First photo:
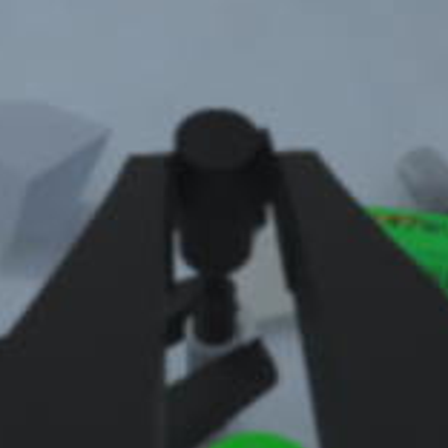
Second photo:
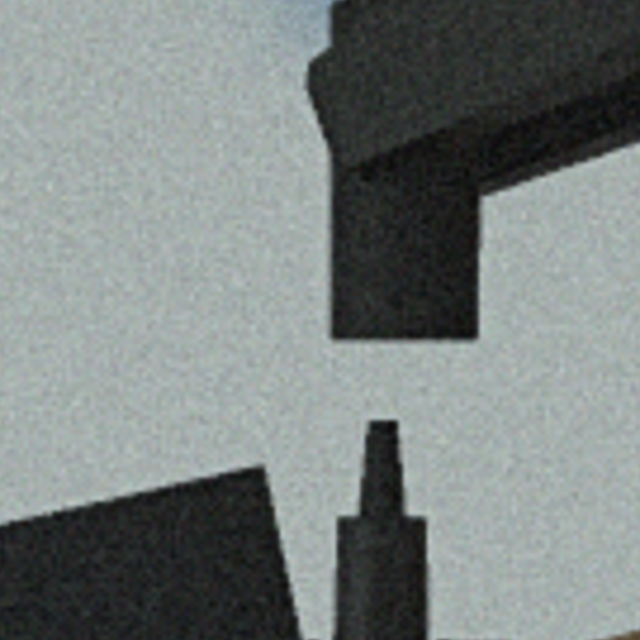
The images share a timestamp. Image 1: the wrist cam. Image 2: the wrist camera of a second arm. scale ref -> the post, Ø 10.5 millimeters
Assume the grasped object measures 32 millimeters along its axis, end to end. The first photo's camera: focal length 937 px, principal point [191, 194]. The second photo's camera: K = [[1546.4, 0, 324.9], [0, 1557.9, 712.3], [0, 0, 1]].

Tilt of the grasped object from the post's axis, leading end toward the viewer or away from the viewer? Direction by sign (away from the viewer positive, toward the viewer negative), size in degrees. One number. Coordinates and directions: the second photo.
0
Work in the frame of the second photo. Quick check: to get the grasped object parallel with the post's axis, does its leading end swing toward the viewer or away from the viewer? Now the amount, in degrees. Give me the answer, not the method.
0 degrees
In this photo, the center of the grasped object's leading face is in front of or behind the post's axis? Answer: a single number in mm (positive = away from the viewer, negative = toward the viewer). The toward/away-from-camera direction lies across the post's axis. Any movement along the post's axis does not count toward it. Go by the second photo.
-1
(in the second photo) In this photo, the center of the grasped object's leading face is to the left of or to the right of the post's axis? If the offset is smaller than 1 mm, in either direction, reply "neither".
right
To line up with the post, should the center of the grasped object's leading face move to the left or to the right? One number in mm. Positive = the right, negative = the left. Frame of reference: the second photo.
-2
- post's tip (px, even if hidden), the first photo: [215, 261]
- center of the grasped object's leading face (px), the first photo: [215, 247]
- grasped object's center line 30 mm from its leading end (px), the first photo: [216, 143]
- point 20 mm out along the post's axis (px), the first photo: [216, 199]
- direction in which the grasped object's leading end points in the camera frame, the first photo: [0.01, 0.66, 0.75]
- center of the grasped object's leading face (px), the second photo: [403, 341]
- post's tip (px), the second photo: [382, 420]
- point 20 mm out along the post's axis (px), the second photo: [384, 218]
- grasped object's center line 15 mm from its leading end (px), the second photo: [405, 185]
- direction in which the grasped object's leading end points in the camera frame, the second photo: [0.00, 0.98, 0.22]
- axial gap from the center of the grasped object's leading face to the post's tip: 8 mm
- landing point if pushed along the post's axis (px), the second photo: [403, 421]
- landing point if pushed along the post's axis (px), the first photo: [215, 270]
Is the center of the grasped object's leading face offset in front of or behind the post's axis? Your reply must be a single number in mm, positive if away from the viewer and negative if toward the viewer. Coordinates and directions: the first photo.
-2
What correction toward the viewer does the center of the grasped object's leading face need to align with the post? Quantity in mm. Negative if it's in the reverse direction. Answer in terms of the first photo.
-2
